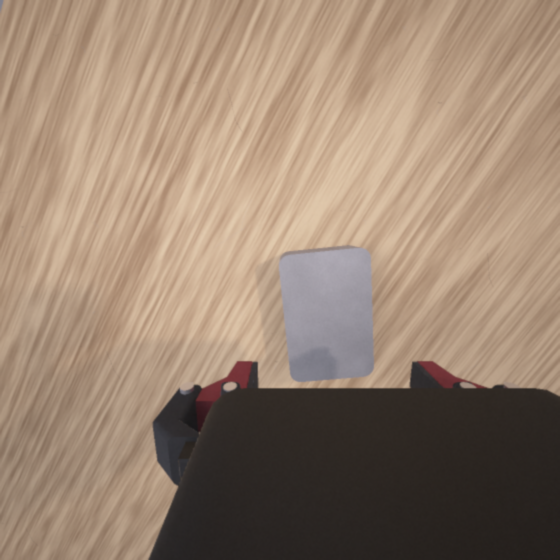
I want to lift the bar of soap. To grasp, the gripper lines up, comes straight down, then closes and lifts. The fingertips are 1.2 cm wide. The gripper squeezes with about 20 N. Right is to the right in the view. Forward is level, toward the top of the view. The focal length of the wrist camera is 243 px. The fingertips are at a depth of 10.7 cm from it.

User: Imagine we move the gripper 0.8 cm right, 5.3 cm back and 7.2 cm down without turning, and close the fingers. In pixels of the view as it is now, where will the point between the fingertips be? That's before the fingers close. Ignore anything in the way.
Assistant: (322, 381)

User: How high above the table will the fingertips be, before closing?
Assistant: 0.8 cm

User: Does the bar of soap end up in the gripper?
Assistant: No
